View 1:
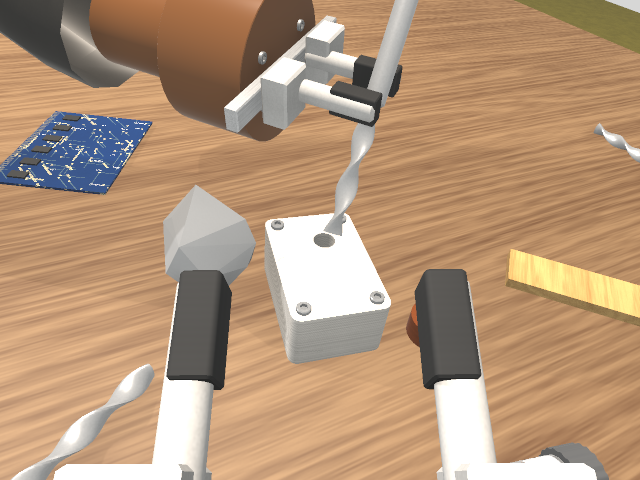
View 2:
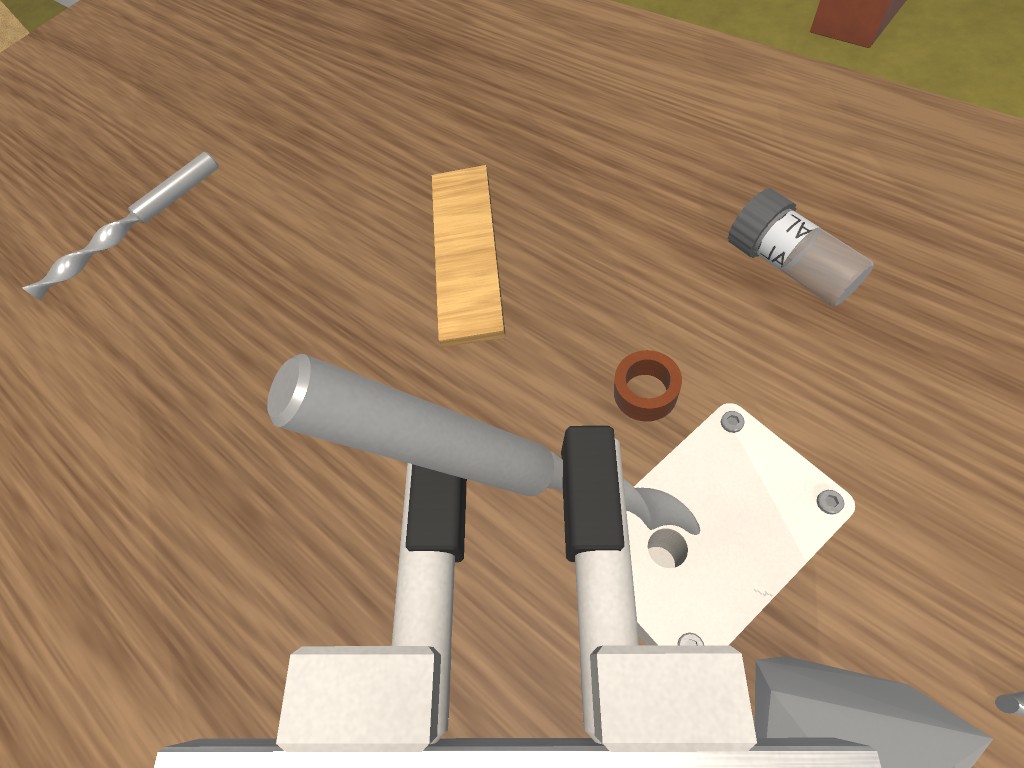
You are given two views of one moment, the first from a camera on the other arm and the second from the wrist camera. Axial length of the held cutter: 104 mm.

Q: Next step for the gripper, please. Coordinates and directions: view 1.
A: Tilt the held cutter's tail end 10° left and 33° closer to the camera, pivoting on its bottom. Shift the held cutter 3 mm left and 5 mm farther from the camera. Then push it straight in.
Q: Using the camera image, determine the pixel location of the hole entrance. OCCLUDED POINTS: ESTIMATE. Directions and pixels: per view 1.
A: (324, 240)
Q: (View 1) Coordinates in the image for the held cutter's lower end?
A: (332, 233)
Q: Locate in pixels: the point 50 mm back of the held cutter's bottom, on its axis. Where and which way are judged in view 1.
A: (368, 121)
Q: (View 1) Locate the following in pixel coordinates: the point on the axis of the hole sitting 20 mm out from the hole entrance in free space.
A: (328, 205)
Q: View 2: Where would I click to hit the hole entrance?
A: (667, 548)
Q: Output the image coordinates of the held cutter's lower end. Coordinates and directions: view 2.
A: (686, 520)
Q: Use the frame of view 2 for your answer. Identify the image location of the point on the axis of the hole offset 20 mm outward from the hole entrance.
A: (677, 531)
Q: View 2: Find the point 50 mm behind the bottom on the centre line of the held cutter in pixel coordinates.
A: (562, 479)
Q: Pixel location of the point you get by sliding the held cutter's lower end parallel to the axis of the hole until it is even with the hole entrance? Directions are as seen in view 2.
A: (681, 528)
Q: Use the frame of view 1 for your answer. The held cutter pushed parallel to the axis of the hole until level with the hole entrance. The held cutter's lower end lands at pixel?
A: (330, 249)
